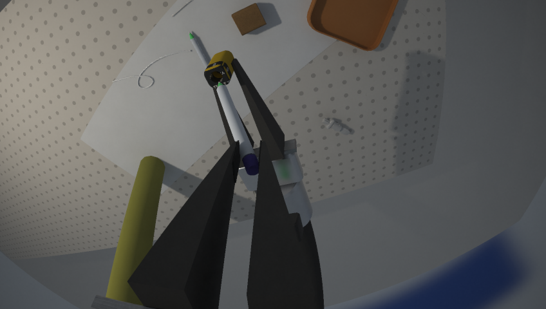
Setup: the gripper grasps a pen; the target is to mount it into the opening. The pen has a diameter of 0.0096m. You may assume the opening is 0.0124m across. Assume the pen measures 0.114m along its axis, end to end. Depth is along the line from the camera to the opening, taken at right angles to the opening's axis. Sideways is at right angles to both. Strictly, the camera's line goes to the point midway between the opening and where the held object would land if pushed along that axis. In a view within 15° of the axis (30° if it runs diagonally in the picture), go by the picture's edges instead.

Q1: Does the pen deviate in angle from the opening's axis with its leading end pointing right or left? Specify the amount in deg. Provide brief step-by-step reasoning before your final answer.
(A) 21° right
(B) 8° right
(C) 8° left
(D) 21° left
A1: Leading end at (219, 82)
50 mm back along its center line: (230, 112)
If it were straight, that would be at (206, 111)
The difference has a component of 22.4 px right
At about 1.26 px/mm, that's 22.4 / 1.26 = 17.8 mm
Its back end leans asin(17.8 / 50) = 21° that way, so its leading end points left
Answer: D
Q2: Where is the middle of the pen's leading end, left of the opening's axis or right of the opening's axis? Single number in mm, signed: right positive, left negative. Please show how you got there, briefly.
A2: Leading end at (219, 82), opening at (216, 77)
Gap along the axis ≈ 4.1 mm
Pushed straight in, it lands at (219, 80)
Its miss has a component of 4.4 px right
Scale that way ≈ 1.04 px/mm
Offset = 4.4 / 1.04 = 4.2 mm
Answer: 4.2
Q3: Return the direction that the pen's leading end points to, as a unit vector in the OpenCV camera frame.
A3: [-0.33, -0.69, 0.64]
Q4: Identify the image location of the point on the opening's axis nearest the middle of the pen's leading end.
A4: (215, 79)
